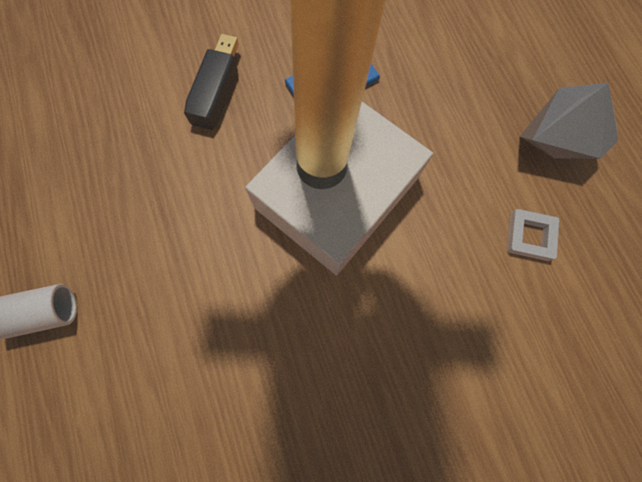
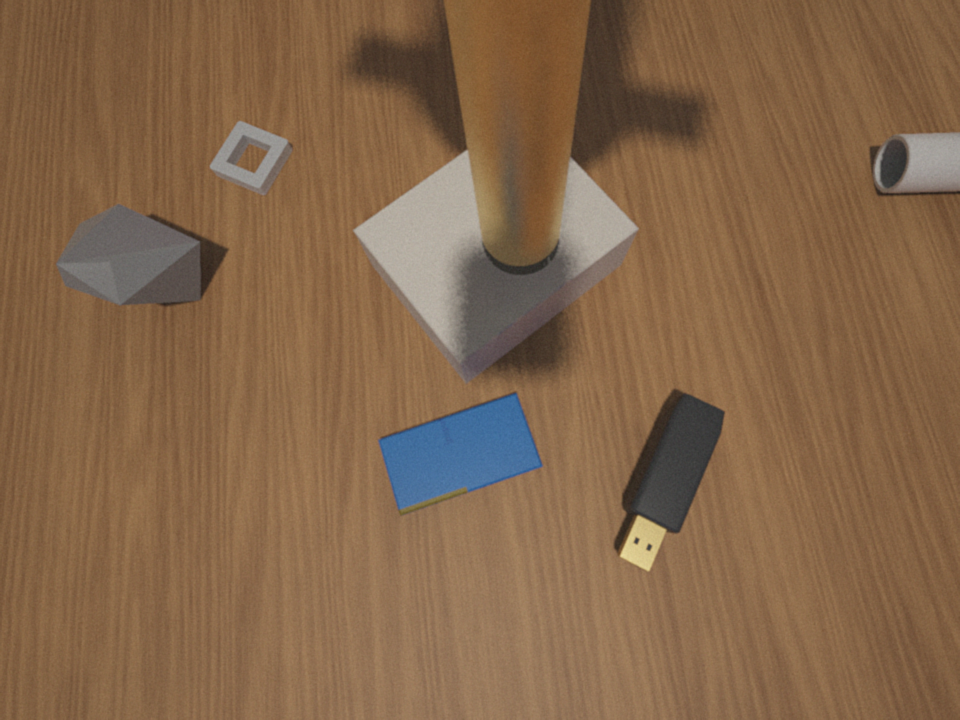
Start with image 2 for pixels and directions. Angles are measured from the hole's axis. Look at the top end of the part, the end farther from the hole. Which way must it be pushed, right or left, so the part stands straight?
Right
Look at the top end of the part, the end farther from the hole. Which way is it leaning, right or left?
Left
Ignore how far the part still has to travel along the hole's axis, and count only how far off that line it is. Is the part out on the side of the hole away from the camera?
No
